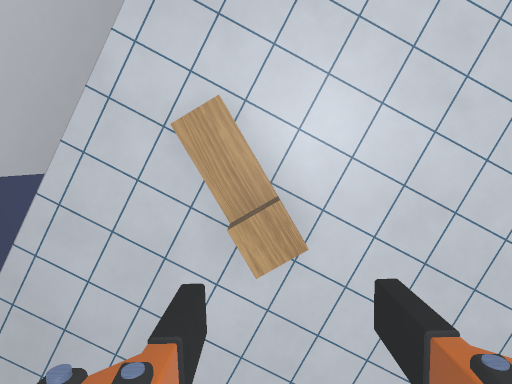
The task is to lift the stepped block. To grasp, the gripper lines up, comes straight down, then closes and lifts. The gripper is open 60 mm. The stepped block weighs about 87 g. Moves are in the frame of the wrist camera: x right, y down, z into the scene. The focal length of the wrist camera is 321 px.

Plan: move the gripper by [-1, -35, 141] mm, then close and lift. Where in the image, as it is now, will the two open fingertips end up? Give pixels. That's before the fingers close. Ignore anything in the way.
[232, 201] and [307, 199]

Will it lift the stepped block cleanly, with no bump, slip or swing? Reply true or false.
false

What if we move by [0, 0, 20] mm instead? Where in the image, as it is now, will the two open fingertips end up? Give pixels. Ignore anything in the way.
[213, 291] and [356, 288]

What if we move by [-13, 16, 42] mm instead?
[192, 310] and [314, 307]

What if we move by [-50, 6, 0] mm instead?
[66, 326] and [233, 322]

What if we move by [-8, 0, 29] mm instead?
[198, 285] and [332, 282]

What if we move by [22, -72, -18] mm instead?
[270, 92] and [469, 86]

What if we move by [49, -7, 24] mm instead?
[326, 271] and [465, 268]

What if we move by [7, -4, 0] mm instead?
[226, 297] and [393, 293]

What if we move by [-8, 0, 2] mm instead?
[184, 307] and [349, 303]
